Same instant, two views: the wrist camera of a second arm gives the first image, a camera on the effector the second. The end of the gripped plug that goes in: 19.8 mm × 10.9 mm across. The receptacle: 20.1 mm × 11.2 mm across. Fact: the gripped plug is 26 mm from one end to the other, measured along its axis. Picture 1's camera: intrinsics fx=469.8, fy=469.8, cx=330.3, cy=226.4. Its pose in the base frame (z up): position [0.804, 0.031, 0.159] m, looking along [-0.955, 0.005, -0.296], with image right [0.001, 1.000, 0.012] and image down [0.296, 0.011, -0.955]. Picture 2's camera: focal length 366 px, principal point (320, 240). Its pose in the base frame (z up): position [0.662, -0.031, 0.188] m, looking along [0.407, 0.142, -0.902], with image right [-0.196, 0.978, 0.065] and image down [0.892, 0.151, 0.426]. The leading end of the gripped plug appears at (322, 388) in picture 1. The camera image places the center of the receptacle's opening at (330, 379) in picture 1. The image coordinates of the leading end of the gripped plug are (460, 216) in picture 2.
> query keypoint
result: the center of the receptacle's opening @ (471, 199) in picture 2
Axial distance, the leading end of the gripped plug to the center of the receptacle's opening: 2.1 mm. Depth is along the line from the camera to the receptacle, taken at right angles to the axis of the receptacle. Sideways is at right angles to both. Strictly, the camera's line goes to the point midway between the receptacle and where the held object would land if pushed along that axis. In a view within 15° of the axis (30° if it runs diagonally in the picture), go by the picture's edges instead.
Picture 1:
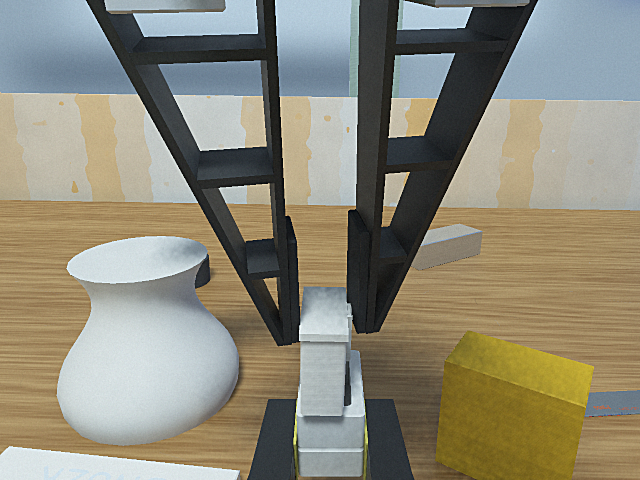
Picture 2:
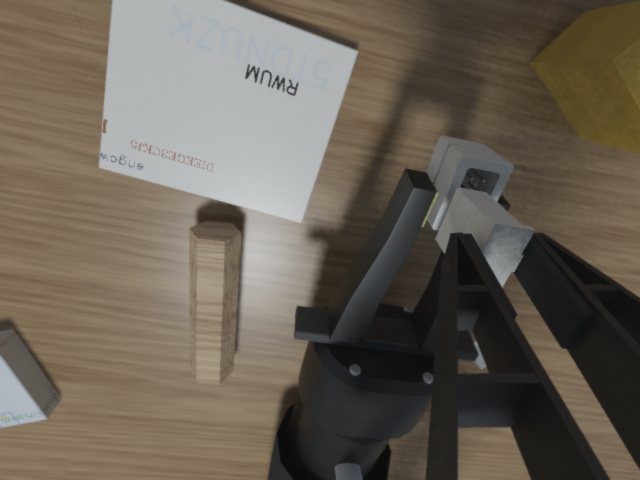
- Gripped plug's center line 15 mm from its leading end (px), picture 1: (323, 343)
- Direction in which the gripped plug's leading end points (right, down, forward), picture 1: [-0.02, 0.92, 0.39]
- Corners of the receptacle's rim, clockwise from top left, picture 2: (468, 167), (501, 173), (474, 228), (444, 222)
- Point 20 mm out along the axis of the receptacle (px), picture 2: (499, 229)
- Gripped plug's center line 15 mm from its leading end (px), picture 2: (480, 240)
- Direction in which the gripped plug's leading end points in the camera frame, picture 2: [-0.06, -0.52, 0.85]
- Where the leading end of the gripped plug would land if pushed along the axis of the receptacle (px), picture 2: (458, 214)
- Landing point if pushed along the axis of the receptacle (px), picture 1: (322, 394)
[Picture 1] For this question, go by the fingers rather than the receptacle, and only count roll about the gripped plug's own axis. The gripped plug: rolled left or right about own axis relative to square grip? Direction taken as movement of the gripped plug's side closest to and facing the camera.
Left
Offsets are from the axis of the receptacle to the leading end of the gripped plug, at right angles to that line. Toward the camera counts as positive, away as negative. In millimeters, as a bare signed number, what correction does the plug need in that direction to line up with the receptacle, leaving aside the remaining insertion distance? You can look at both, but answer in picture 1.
-5.9
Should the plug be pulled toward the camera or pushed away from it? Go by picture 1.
pushed
